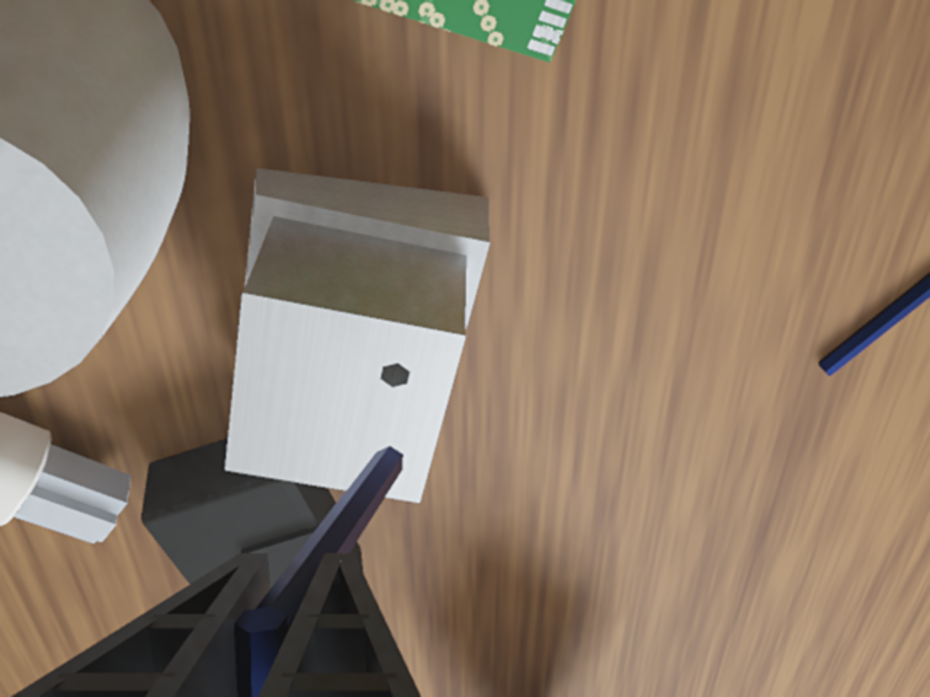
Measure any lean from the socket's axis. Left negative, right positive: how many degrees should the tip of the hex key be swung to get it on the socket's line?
-11°
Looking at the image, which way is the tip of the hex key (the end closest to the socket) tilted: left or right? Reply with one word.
right
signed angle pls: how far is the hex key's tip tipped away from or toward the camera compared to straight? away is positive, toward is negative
+22°
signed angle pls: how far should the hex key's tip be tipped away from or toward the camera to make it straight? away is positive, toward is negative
-22°
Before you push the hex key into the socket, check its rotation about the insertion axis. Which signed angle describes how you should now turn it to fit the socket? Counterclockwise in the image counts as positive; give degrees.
-13°
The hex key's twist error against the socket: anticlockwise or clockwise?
The twist error is anticlockwise.
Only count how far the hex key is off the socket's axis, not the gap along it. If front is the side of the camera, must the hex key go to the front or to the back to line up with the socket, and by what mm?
To the back, 1.1 mm.
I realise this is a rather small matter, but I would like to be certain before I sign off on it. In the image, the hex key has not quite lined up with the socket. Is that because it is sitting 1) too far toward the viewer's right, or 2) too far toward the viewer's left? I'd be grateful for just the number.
1
